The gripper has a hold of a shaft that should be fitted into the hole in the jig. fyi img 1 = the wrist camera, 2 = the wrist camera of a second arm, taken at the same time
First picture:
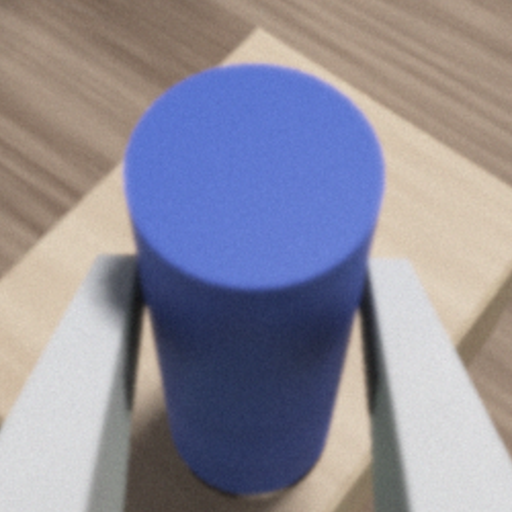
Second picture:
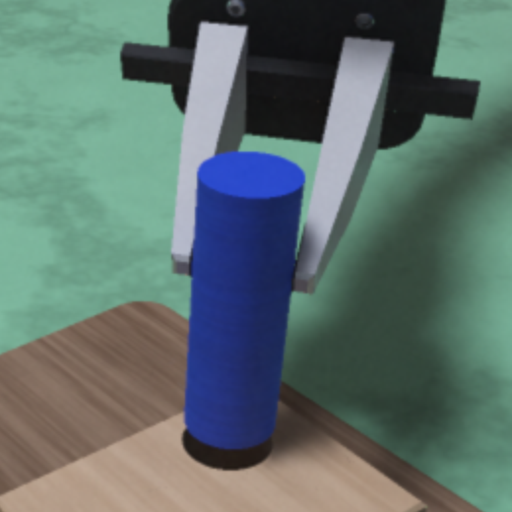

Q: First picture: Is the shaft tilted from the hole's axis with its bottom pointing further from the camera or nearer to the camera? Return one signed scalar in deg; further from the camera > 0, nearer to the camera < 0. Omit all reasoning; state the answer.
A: 0
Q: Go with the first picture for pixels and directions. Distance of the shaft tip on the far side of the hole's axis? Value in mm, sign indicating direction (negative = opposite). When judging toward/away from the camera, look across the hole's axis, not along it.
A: -1
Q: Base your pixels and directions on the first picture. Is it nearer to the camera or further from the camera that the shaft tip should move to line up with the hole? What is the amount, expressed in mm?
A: further, 1 mm
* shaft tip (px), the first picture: [250, 412]
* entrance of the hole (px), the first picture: [250, 419]
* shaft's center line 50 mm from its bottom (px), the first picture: [252, 267]
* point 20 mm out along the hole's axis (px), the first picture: [251, 375]
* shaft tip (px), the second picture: [229, 420]
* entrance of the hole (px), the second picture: [227, 441]
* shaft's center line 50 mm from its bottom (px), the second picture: [244, 255]
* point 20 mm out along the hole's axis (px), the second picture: [232, 381]
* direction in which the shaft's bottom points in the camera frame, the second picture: [-0.02, 0.79, 0.62]
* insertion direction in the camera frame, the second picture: [-0.02, 0.79, 0.62]
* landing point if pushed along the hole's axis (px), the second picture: [228, 439]
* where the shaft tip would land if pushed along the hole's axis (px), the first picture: [250, 425]
